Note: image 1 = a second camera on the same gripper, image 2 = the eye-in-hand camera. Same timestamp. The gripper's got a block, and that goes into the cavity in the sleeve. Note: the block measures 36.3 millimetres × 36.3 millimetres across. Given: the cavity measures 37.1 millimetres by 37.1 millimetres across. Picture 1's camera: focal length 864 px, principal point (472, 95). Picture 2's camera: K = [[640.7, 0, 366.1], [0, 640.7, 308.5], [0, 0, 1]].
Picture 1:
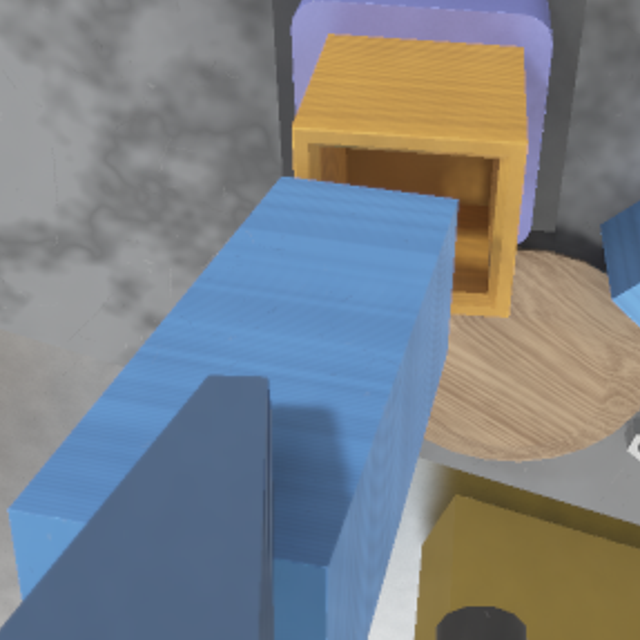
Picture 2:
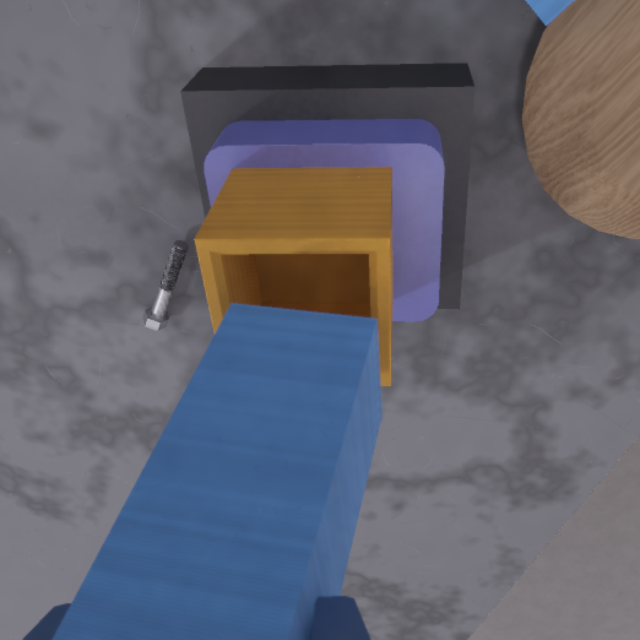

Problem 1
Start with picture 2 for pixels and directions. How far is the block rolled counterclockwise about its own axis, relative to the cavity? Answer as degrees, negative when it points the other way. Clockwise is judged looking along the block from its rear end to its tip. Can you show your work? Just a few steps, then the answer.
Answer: Across its tip, its midline runs from (244, 354) to (380, 370)
Matched to the cavity, that would run from (244, 353) to (380, 370)
So it's rolled about 0°
Final answer: 0
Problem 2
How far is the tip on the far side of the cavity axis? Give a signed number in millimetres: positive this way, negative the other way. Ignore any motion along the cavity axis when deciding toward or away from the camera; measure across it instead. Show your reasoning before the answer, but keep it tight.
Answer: Picture 2: tip at (311, 362), cavity at (299, 318)
Picture 1: tip at (366, 266), cavity at (407, 229)
Let g be the gap along the axis, d the offset away from picture 2's camera, and s the offset to the right in picture 2
s ≈ 5.0 mm
In picture 2 it looks 10.3 mm out along the axis: 0.61 g + 0.79 d - 0.02 s = 10.3
In picture 1 it looks -7.1 mm across the axis (right is positive): -0.99 d - 0.14 s = -7.1
Solving: g = 8.7 mm, d = 6.5 mm
Final answer: +6.5
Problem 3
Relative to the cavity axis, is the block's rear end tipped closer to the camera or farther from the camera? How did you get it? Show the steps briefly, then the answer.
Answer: Tip at (311, 362)
50 mm back along its center line: (245, 542)
If it were straight, that would be at (281, 528)
The difference has a component of 24.2 px farther from the camera
At about 3.01 px/mm, that's 24.2 / 3.01 = 8.0 mm
Its rear end leans asin(8.0 / 50) = 9° that way, so its tip points closer to the camera
Final answer: Farther
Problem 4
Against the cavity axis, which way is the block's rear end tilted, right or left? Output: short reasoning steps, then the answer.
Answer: Tip at (311, 362)
50 mm back along its center line: (245, 542)
If it were straight, that would be at (281, 528)
The difference has a component of 32.9 px left
At about 5.07 px/mm, that's 32.9 / 5.07 = 6.5 mm
Its rear end leans asin(6.5 / 50) = 7° that way, so its tip points right
Final answer: Left
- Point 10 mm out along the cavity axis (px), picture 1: (402, 260)
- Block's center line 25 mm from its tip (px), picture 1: (330, 338)
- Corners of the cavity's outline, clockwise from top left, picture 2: (218, 258), (368, 258), (372, 372), (240, 371)
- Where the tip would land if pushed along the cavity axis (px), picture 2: (314, 341)
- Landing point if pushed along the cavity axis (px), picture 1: (372, 239)
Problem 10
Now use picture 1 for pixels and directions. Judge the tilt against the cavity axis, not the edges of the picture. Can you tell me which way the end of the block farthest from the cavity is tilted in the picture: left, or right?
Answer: Left
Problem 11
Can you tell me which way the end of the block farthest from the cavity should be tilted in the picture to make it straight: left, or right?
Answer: Right
